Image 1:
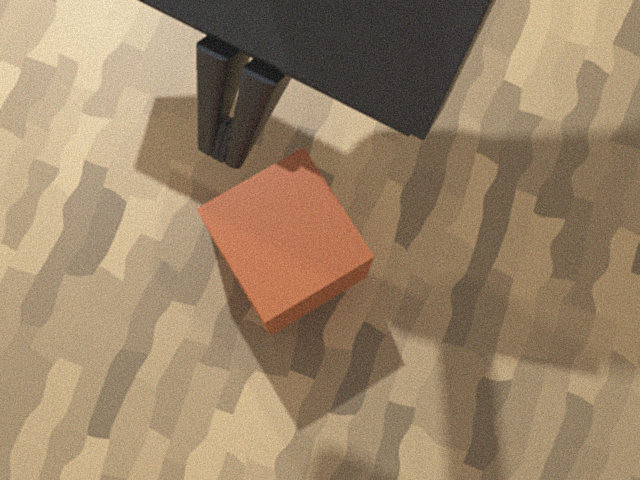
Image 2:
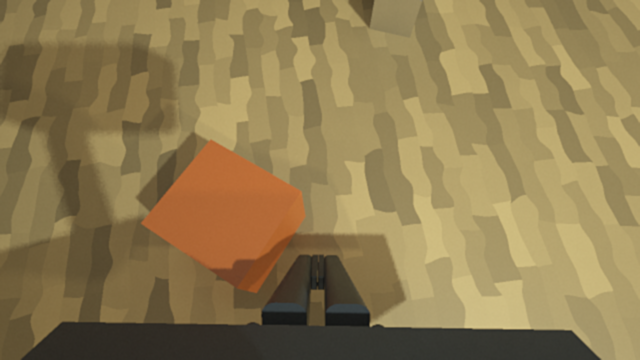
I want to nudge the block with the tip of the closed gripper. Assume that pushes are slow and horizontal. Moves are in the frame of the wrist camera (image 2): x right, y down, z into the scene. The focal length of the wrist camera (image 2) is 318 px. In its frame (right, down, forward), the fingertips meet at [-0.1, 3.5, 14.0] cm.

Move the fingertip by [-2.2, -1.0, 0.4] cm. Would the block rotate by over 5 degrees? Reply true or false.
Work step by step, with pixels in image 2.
The push goes from [318, 260] to [268, 234].
In image 2, it goes mostly left.
The center of mass is at [234, 219].
The push's line passes through the center of mass.
Pushing left, through the center of mass, slides it with almost no turn.
Answer: false

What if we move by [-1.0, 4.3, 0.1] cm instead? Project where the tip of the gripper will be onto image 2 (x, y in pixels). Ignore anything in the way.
[296, 356]

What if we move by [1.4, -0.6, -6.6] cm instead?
[376, 308]
